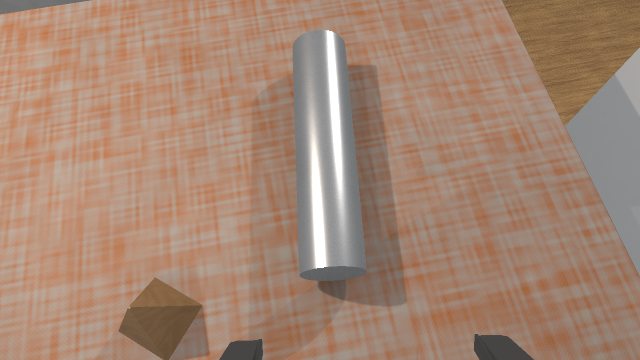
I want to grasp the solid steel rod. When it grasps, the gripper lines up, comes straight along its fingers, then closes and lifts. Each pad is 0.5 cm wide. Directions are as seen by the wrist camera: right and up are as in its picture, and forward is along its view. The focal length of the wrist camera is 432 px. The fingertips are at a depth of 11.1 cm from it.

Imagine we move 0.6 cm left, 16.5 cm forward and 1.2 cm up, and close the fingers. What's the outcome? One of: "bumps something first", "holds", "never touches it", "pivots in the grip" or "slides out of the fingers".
pivots in the grip
